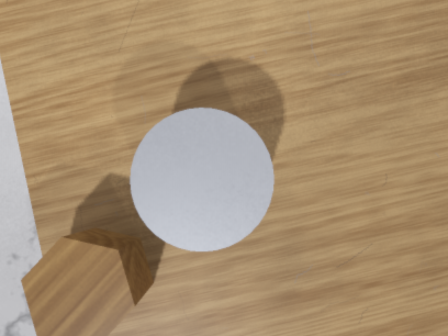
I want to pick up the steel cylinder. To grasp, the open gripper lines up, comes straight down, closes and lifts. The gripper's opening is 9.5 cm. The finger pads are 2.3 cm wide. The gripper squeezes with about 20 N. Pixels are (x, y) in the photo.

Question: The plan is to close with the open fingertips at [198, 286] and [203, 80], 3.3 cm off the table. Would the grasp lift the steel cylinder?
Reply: Yes
